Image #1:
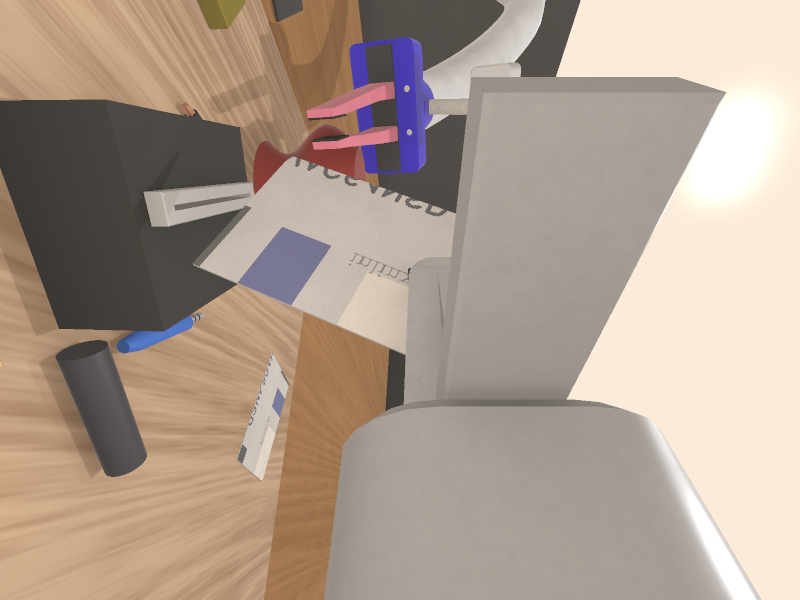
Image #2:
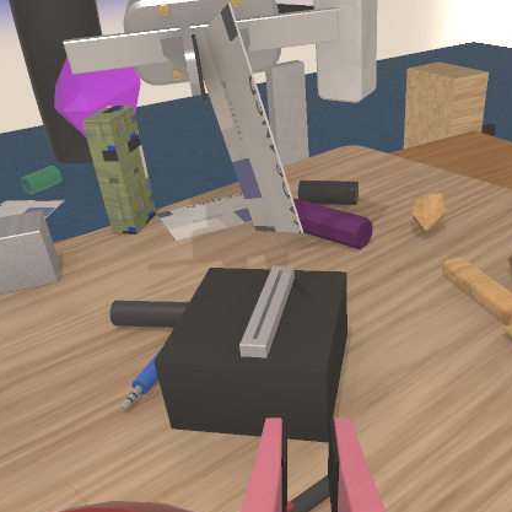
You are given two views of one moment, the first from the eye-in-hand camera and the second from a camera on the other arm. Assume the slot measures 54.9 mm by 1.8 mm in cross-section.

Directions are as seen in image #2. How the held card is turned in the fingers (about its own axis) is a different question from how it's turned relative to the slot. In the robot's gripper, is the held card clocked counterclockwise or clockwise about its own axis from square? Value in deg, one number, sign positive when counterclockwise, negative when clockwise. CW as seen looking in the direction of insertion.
17
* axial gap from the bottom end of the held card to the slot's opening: 22 mm
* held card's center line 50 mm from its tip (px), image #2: (239, 117)
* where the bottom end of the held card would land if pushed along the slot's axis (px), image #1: (182, 204)
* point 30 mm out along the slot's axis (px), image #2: (262, 238)
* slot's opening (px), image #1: (219, 200)
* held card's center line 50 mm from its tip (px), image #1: (383, 256)
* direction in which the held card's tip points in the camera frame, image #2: [0.31, 0.90, 0.31]
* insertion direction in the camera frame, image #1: [-1.00, -0.02, 0.05]
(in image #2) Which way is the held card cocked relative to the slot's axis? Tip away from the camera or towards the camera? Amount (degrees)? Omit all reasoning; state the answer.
towards, 17°
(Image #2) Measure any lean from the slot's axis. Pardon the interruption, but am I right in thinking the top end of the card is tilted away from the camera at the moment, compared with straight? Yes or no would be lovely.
Yes
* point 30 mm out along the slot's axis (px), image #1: (293, 200)
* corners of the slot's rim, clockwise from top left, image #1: (175, 204), (249, 192), (250, 196), (176, 210)
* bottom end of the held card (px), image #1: (246, 204)
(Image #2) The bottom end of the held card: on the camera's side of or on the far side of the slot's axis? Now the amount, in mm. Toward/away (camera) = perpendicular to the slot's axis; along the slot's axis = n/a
far side, 22 mm
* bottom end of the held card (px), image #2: (277, 231)
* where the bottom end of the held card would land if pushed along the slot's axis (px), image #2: (281, 274)
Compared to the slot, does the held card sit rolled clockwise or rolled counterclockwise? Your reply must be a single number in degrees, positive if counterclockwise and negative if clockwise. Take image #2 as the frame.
38
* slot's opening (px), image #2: (269, 301)
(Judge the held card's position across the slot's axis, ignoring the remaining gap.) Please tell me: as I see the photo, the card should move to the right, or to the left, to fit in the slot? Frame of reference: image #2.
To the left
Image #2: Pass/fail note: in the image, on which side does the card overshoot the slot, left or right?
Right
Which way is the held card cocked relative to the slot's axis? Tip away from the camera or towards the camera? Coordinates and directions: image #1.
away
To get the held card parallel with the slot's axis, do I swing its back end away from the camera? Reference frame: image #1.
yes
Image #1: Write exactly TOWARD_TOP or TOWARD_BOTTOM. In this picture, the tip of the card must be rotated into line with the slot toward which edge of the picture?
TOWARD_BOTTOM
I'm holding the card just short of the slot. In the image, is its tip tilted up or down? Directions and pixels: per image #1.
Up
